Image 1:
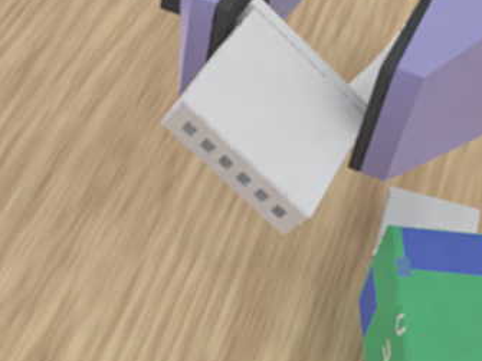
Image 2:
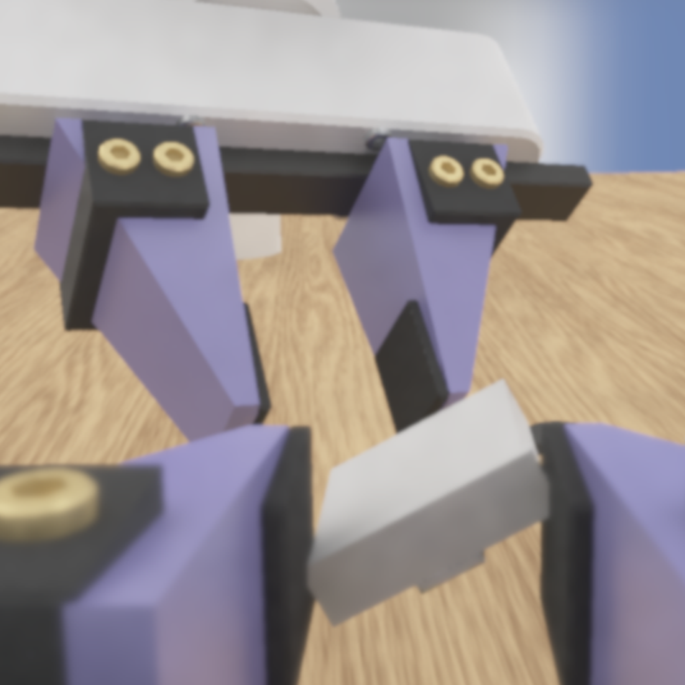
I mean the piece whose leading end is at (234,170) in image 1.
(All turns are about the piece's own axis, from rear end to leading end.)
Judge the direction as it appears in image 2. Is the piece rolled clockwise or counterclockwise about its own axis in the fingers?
counterclockwise
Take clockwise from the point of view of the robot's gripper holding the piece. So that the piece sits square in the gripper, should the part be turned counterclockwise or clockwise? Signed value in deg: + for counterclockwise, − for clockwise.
-28
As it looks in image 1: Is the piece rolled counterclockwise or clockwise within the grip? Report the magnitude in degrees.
28 deg clockwise
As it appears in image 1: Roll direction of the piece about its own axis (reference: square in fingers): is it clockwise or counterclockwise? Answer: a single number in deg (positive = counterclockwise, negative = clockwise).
-28
